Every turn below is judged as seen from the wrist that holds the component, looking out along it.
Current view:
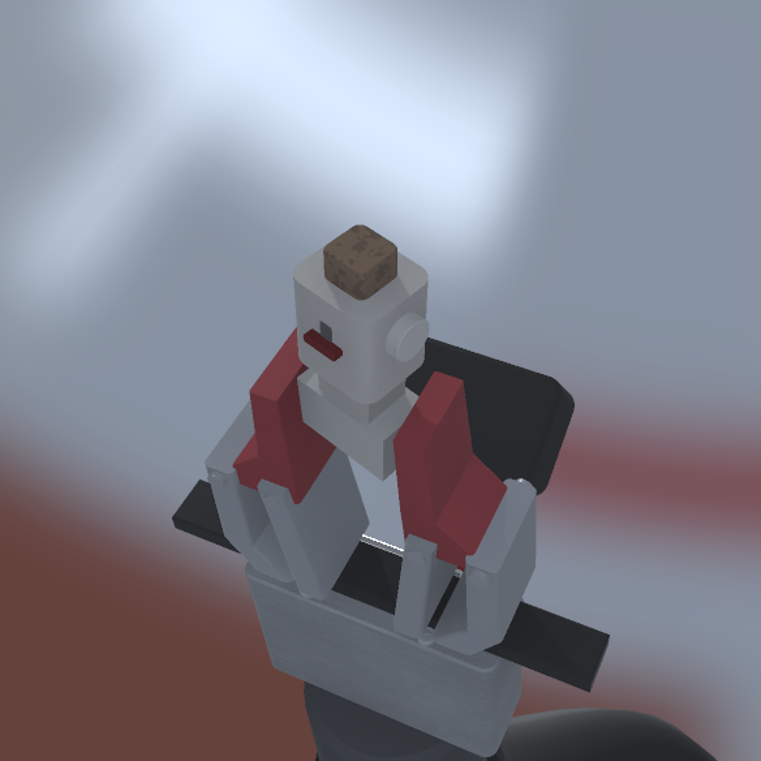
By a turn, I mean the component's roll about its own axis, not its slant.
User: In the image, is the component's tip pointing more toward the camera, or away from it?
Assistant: Toward
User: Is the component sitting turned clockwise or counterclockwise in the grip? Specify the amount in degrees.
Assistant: Counterclockwise, 16°
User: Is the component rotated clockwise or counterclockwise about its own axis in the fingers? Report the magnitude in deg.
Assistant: Counterclockwise, 16°
